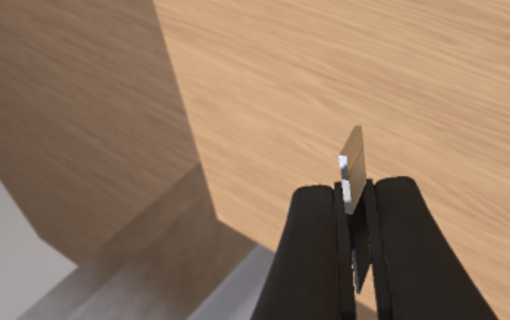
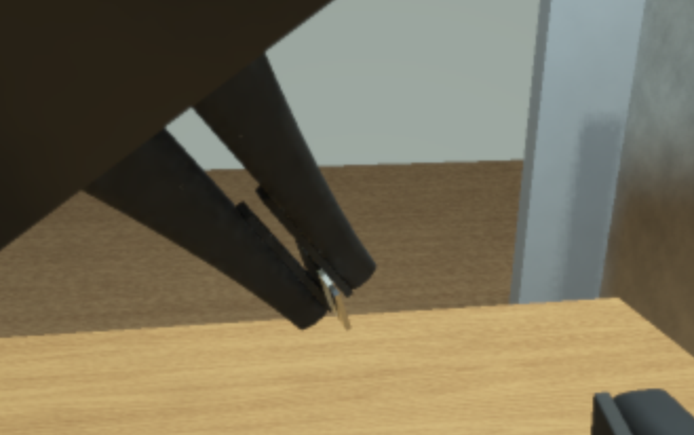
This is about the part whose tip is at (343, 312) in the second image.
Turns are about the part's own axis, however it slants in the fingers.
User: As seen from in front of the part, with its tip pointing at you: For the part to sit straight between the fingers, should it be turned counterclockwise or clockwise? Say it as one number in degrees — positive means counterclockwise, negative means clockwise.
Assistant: 19.1

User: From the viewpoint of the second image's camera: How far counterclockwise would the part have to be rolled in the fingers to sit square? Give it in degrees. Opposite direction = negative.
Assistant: 19.1

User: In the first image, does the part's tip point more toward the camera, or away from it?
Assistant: toward

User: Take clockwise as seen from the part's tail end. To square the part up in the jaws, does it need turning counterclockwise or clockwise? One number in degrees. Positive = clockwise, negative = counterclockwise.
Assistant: 19.1

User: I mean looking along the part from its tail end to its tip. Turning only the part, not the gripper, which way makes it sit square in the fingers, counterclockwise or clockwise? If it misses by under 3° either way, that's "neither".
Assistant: clockwise

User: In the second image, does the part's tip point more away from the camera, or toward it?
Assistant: toward
